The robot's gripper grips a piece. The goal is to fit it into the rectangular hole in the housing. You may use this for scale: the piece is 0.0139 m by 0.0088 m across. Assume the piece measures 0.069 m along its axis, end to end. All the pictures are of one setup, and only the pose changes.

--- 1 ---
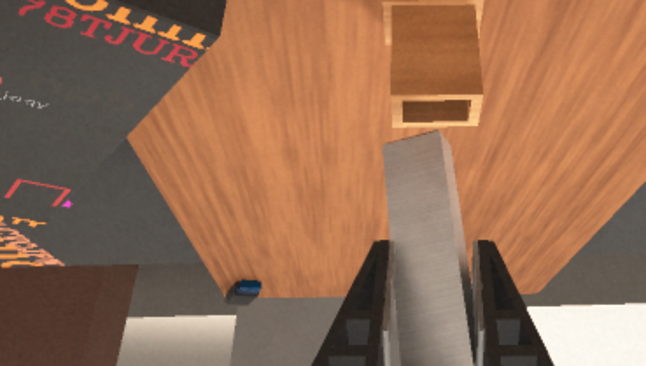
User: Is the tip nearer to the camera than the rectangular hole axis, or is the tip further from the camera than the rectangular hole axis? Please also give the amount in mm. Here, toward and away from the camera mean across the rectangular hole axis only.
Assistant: Further, 3.6 mm
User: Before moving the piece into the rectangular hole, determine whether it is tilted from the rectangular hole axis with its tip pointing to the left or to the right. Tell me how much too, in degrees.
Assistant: Left, 5.1°

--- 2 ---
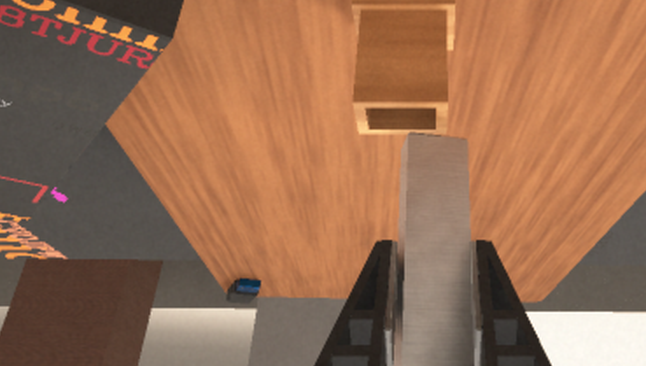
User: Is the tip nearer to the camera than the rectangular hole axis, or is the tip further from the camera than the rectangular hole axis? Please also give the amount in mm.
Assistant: Further, 5.9 mm
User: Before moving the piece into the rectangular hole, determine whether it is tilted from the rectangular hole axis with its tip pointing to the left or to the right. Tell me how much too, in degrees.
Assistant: 0.0°

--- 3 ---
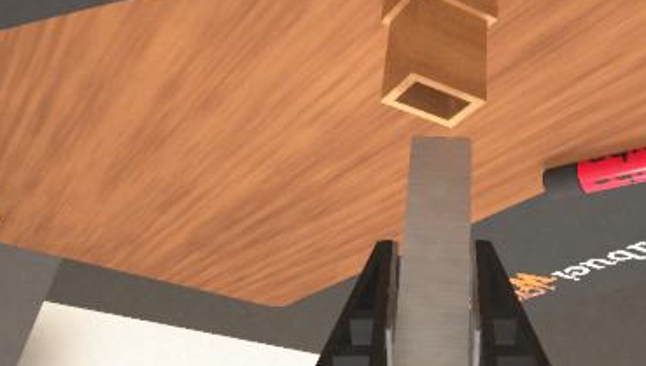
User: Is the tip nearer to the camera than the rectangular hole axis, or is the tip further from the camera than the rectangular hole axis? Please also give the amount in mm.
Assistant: Further, 1.6 mm
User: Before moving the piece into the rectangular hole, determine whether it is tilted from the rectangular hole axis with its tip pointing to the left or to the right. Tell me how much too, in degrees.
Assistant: Left, 0.3°

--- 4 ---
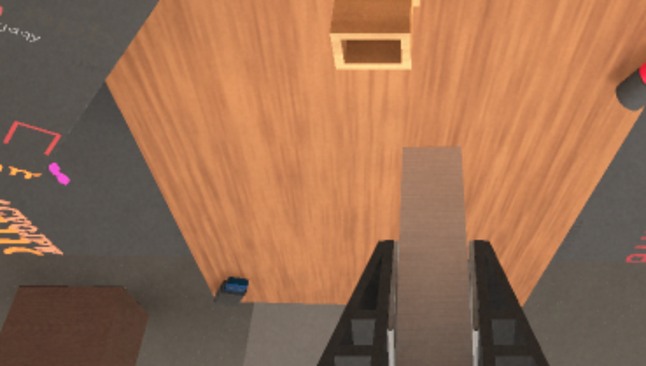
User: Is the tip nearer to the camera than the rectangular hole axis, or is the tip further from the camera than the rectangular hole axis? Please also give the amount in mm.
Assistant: Further, 1.4 mm
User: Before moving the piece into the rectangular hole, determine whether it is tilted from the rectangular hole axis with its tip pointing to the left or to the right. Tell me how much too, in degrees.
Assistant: 0.0°

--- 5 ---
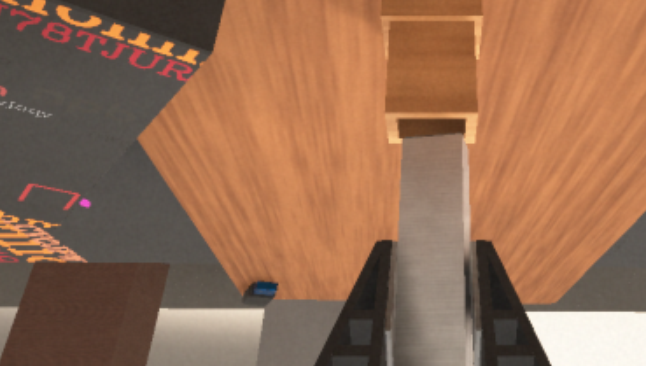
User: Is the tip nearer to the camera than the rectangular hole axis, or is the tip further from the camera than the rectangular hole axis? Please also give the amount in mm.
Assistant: Further, 1.9 mm
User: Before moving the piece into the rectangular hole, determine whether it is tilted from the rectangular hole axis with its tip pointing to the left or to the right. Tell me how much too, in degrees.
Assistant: Right, 0.4°

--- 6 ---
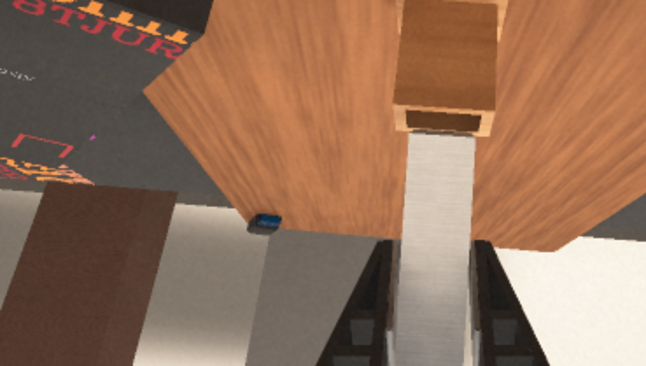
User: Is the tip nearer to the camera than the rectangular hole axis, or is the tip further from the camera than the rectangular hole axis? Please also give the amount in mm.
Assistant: Further, 2.2 mm

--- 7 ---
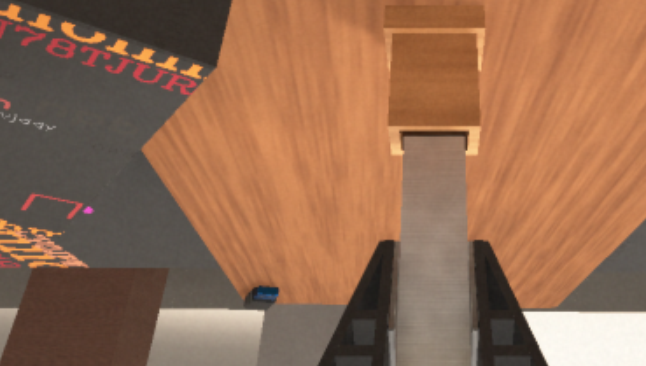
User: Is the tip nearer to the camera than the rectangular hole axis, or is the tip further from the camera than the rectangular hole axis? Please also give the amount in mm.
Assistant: 0.0 mm
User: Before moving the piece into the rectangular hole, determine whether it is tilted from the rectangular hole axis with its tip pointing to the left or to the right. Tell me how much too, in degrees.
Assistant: 0.0°

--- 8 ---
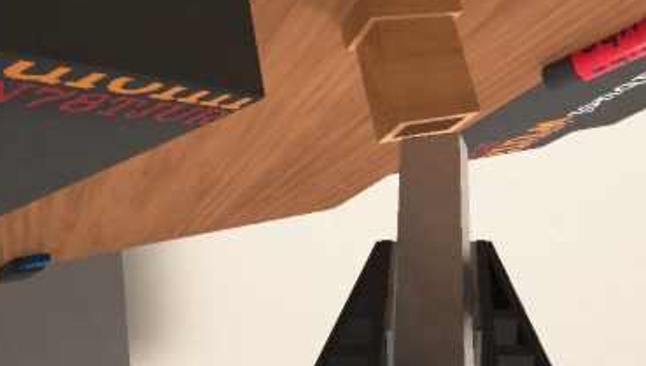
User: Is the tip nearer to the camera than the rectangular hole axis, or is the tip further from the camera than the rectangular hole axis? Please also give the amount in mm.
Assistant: Nearer, 1.7 mm
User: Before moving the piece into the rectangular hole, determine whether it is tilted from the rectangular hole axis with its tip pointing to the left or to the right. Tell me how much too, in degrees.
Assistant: Right, 13.6°
